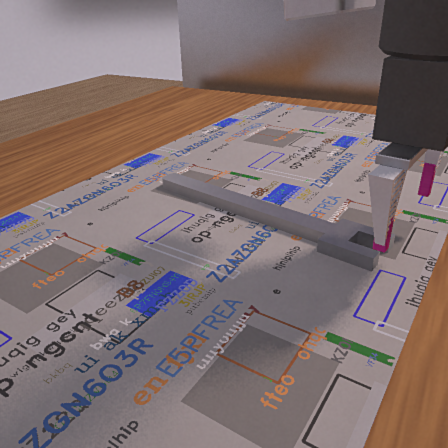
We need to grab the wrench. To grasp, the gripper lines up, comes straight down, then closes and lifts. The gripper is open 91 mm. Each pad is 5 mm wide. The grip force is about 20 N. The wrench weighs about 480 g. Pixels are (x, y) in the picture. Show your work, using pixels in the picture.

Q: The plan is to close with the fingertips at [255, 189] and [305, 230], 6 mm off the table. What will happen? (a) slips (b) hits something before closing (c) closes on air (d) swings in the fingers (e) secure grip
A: Way in: a finger hits the wrench at [303, 226].
Answer: b
